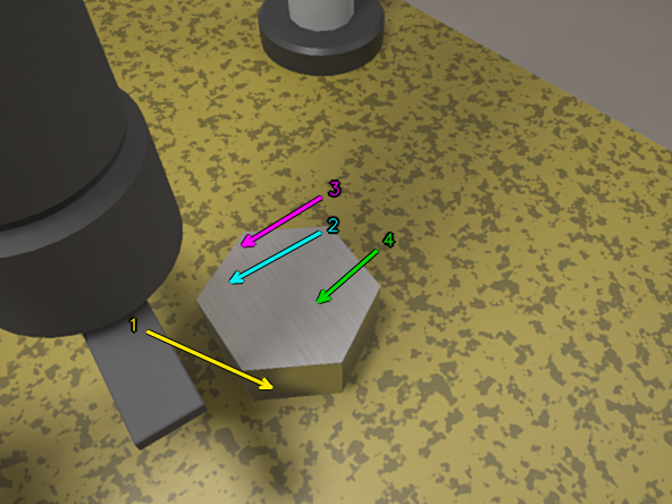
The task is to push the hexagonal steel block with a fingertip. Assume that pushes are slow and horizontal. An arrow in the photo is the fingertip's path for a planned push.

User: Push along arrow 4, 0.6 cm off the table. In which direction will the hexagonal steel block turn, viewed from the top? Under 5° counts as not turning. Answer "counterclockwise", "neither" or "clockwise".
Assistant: neither
